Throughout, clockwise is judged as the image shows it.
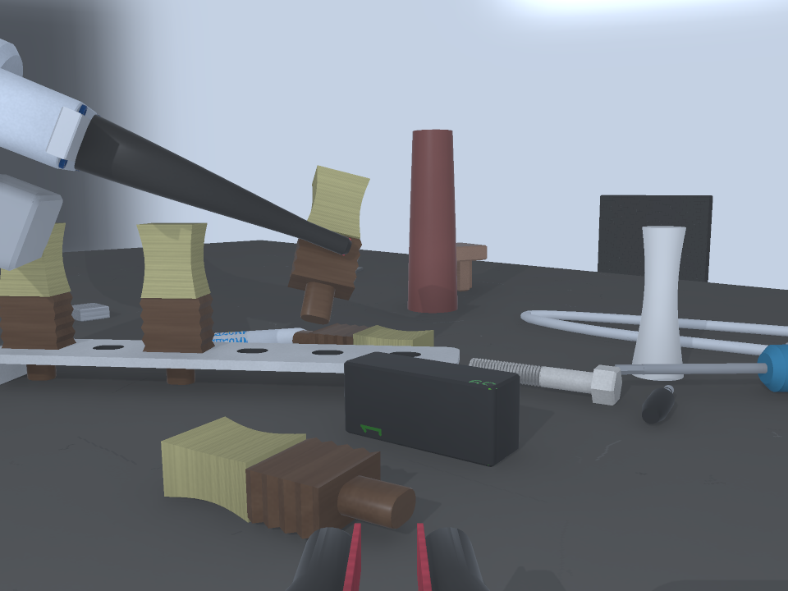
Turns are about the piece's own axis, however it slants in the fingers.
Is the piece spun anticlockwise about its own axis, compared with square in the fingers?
Yes
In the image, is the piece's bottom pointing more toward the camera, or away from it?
Toward
